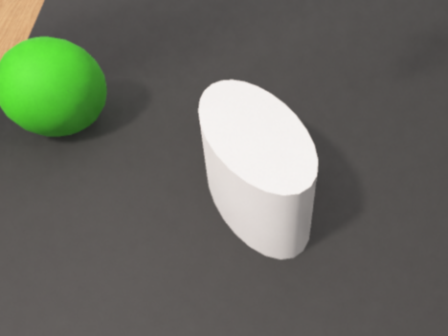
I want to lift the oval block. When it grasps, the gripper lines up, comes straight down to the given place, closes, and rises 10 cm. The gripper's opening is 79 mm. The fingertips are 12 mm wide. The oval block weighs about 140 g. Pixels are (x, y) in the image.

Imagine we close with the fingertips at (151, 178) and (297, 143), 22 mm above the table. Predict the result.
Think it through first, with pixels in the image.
Way in: clear.
The fingers overlap it by 22 mm from their tips.
Width at the pads: 46 mm
Once gripped, the pads press on it head-on.
Weight: about 140 g
Center of mass: (254, 160), 5 mm horizontally from the middle of where it's gripped
The pads can hold that.
Answer: It's held firmly, and lifts cleanly.
